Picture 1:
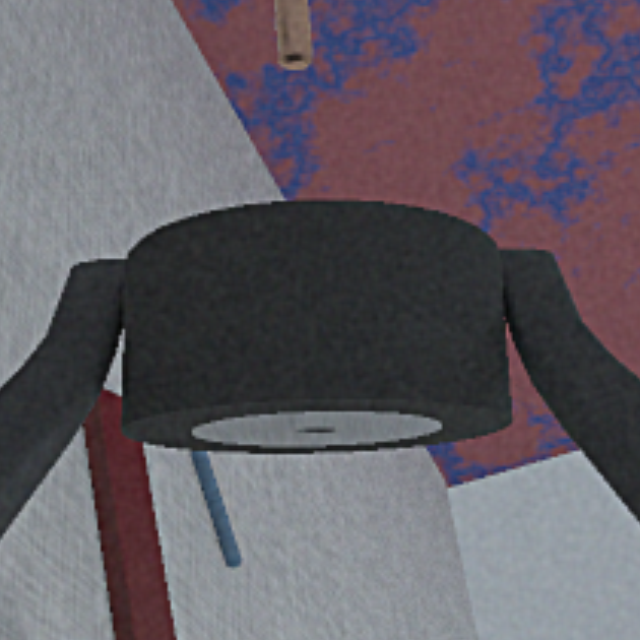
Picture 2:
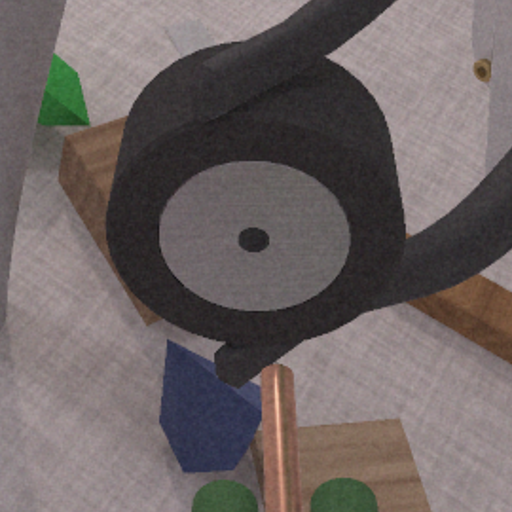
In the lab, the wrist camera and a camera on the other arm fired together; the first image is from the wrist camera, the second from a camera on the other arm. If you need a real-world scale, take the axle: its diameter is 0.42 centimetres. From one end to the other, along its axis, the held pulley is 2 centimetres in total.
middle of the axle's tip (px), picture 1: (296, 66)
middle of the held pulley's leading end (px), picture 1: (312, 258)
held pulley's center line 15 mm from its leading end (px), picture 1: (315, 383)
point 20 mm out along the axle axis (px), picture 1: (309, 221)
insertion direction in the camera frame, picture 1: [-0.08, -0.96, 0.26]
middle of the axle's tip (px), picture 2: (276, 370)
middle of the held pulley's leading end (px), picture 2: (253, 240)
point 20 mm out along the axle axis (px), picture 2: (270, 258)
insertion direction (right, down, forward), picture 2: [-0.04, 0.52, -0.85]
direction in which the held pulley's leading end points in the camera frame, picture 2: [-0.08, 0.48, -0.87]
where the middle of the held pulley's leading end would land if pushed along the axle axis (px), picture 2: (258, 371)
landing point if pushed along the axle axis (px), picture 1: (297, 73)

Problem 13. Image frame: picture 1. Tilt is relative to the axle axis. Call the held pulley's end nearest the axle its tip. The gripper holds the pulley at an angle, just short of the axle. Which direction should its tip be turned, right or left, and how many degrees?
Left, 3 degrees

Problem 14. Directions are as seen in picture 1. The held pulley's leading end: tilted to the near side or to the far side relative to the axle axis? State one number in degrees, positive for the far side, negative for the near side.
2

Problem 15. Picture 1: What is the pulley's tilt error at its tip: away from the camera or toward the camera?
The tip is off by 2° away from the camera.

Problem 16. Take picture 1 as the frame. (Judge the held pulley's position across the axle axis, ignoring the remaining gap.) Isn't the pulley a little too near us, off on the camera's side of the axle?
No

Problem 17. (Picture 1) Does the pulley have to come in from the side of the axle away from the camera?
Yes

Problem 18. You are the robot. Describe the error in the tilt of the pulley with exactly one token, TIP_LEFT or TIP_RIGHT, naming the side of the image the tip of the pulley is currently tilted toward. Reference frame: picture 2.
TIP_LEFT

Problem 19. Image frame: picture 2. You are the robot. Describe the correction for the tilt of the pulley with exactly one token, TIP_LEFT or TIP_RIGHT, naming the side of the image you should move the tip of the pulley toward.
TIP_RIGHT
